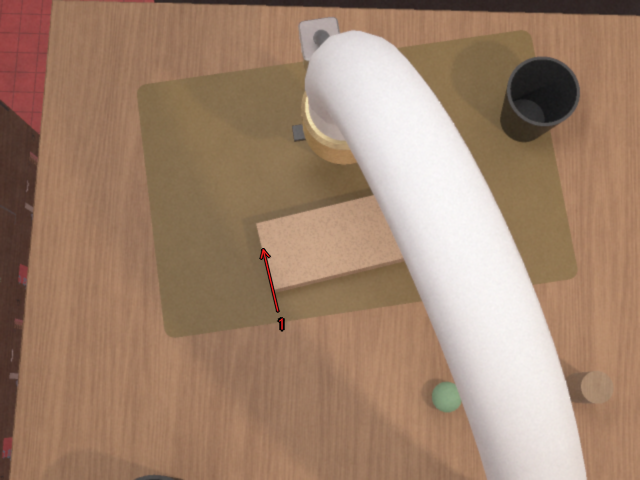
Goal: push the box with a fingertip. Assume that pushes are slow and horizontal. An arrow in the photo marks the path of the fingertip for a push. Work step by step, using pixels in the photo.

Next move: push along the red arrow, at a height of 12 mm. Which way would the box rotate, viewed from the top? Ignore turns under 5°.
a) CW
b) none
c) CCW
Center of mass: [332, 242]
Path: [277, 311] to [263, 249]
Looking along the push, its line passes 71 mm left of the center of mass.
Pushing on the left turns it clockwise.
Answer: a
